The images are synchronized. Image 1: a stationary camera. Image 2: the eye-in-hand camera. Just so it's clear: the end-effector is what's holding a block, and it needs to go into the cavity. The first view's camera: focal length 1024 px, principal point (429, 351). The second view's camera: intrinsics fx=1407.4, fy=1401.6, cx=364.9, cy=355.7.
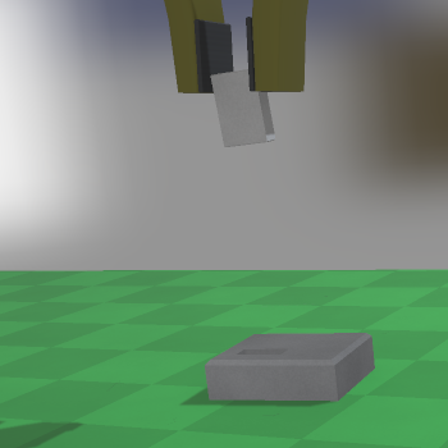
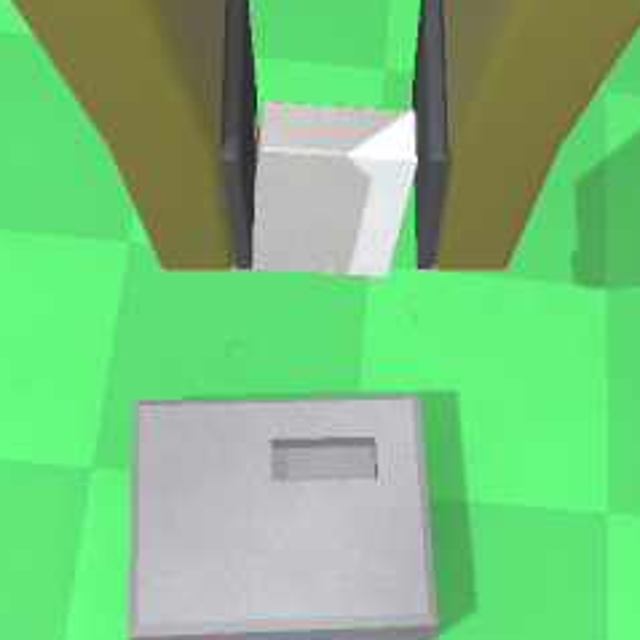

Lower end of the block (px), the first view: (250, 143)
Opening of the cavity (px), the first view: (262, 351)
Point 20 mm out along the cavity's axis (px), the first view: (255, 298)
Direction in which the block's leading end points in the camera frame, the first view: [0.14, 0.95, 0.27]
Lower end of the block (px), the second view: (317, 250)
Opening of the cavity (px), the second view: (324, 458)
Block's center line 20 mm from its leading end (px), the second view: (334, 154)
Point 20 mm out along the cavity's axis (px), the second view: (329, 413)
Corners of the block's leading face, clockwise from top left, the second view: (248, 224), (385, 231), (386, 277), (246, 270)
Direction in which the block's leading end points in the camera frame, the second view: [-0.13, 0.46, 0.88]
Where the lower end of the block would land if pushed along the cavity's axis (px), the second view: (299, 466)
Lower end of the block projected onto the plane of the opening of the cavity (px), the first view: (274, 350)
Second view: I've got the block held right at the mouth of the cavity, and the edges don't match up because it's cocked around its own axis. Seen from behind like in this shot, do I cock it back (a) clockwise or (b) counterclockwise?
b
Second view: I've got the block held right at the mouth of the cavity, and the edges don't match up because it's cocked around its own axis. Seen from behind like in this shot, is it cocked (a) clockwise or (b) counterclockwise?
a
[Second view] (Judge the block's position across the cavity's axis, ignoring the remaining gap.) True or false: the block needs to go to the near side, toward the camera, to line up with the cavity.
False
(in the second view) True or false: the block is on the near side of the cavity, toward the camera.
True
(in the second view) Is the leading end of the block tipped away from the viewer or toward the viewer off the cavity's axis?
Toward
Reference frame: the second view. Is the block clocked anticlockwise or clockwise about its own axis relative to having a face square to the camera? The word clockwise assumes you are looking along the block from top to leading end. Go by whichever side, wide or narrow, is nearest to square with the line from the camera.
Anticlockwise
